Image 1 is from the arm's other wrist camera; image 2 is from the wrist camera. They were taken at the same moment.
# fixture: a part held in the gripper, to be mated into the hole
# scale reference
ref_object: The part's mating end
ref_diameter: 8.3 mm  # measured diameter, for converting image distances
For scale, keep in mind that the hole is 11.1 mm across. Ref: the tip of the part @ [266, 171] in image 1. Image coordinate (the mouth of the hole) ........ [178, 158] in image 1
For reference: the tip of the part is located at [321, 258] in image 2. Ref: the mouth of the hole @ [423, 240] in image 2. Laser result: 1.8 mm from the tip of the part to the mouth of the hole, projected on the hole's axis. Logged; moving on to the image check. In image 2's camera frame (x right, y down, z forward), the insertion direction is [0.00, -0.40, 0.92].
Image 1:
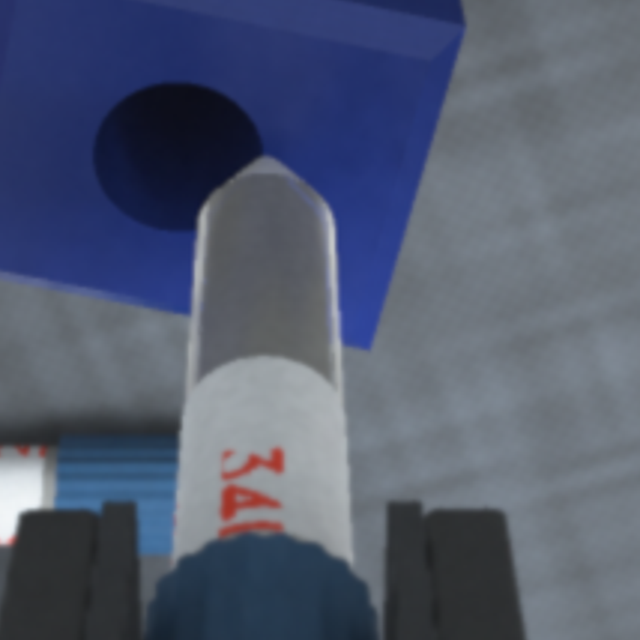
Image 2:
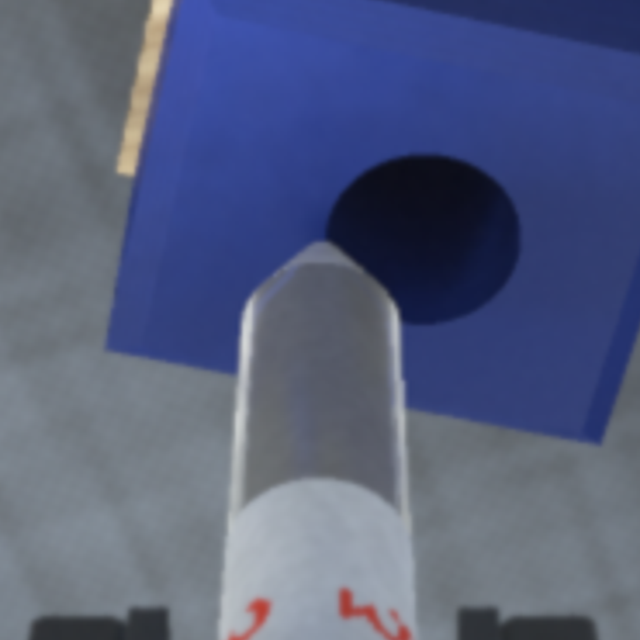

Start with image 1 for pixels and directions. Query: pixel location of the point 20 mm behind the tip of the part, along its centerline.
[264, 354]
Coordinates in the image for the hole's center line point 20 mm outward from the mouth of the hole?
[161, 335]
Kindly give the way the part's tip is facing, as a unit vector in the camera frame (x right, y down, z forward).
[0.00, -0.40, 0.92]
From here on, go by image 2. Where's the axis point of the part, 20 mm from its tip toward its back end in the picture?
[319, 473]
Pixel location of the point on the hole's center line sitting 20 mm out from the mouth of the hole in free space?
[438, 449]
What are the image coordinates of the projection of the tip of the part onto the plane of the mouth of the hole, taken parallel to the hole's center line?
[321, 241]
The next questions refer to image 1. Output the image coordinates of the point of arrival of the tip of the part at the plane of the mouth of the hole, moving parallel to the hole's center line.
[266, 157]
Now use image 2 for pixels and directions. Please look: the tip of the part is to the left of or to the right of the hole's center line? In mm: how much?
6 mm left
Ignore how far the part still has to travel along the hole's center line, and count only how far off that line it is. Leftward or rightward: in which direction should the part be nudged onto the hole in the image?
Rightward
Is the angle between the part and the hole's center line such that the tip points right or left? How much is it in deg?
0°
